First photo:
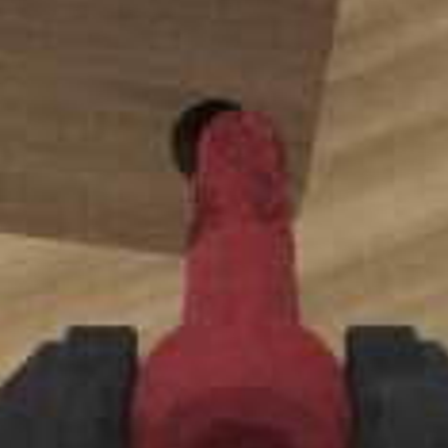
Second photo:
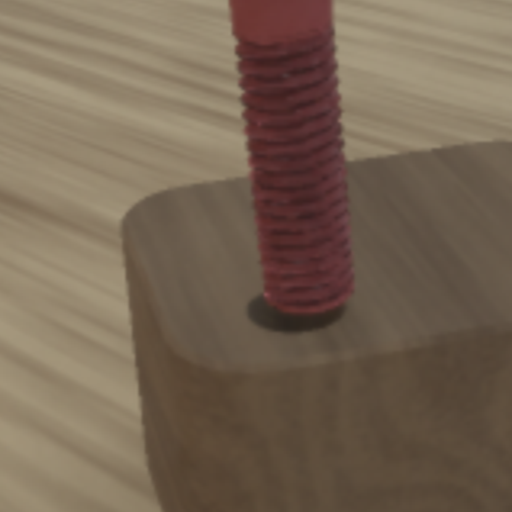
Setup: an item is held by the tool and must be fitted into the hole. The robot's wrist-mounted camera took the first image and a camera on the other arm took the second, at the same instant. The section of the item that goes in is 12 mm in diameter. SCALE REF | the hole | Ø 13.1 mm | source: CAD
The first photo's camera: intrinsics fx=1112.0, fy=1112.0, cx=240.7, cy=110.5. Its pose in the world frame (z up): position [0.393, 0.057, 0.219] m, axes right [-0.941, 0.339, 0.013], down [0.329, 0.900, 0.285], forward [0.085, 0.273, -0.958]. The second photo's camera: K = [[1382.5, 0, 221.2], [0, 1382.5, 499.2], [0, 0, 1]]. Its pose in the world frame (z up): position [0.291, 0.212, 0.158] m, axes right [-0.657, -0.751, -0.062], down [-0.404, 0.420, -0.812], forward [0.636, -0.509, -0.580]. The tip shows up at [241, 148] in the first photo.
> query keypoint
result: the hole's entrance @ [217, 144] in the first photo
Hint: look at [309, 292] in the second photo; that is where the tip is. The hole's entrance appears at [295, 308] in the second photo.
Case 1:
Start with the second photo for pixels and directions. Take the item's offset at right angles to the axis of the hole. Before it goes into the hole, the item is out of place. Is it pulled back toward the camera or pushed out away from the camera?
Pulled back
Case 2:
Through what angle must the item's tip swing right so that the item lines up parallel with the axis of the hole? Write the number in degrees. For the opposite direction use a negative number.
-4
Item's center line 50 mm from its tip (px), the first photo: [241, 351]
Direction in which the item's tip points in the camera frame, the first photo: [0.00, -0.35, 0.94]
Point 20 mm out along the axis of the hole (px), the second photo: [290, 163]
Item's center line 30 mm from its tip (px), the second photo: [286, 61]
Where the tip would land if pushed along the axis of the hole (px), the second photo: [310, 318]
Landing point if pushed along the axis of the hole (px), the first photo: [240, 140]
